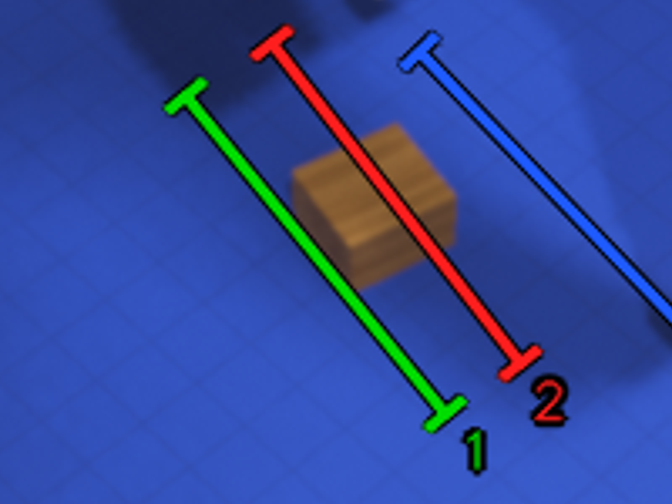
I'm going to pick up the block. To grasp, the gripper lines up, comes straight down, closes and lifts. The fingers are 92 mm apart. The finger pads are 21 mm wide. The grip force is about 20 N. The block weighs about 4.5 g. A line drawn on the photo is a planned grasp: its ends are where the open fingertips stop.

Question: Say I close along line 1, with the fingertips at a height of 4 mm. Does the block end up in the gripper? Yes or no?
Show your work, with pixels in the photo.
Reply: Open fingertips: (185, 96) and (445, 414)
Way in: clear.
The fingers overlap it by 11 mm from their tips.
Width at the pads: 21 mm
Once gripped, the pads press on it head-on.
Weight: about 4.5 g
Center of mass: (374, 208), 9 mm horizontally from the middle of where it's gripped
The pads can hold that.
Answer: Yes
